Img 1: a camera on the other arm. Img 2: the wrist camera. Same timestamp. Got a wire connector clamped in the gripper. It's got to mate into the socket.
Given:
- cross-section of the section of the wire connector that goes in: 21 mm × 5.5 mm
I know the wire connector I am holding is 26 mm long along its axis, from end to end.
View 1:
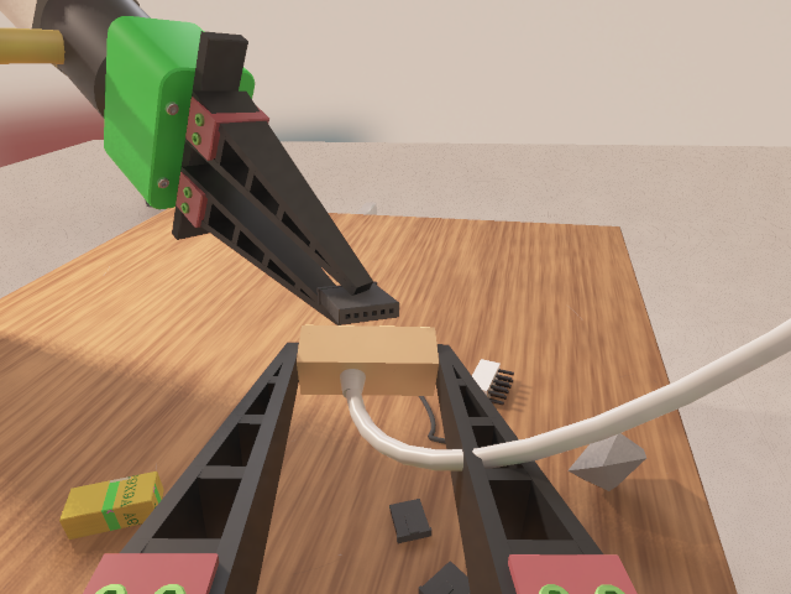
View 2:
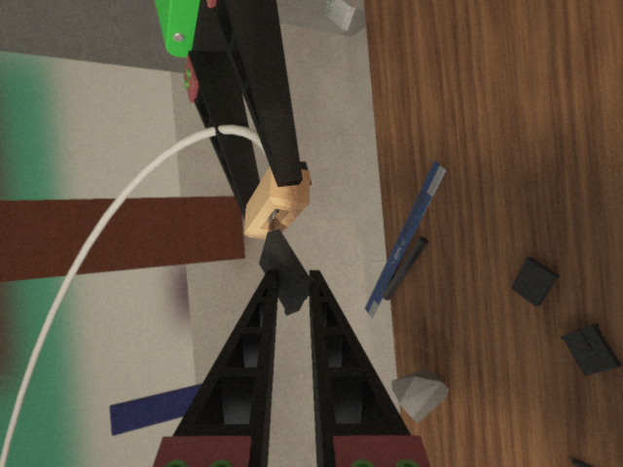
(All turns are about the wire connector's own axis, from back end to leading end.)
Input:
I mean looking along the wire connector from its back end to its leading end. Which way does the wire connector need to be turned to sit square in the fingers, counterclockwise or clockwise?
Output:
counterclockwise
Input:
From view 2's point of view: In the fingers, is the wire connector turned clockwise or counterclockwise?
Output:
clockwise
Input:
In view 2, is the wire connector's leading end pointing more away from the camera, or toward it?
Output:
away
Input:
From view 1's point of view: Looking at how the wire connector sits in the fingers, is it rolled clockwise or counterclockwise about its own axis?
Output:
counterclockwise
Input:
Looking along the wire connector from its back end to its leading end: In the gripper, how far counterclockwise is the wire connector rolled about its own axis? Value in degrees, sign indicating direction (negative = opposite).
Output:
-14
